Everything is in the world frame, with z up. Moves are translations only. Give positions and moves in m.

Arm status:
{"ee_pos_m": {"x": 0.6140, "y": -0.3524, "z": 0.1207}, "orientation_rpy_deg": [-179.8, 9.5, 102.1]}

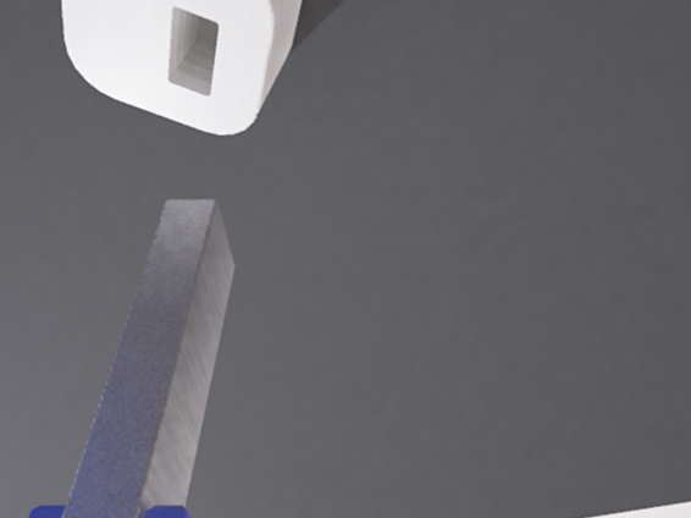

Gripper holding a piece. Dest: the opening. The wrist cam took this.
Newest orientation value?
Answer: [-179.8, 9.5, 102.1]

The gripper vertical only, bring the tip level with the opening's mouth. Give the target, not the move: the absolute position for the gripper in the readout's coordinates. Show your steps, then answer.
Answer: Now at {"x": 0.6140, "y": -0.3524, "z": 0.1207}
Move by {"x": 0.0000, "y": 0.0000, "z": -0.0361}
x: 0.6140 + 0.0000 = 0.6140
y: -0.3524 + 0.0000 = -0.3524
z: 0.1207 - 0.0361 = 0.0846
Answer: {"x": 0.6140, "y": -0.3524, "z": 0.0846}

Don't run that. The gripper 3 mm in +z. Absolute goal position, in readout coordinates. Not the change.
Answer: {"x": 0.6140, "y": -0.3524, "z": 0.1237}
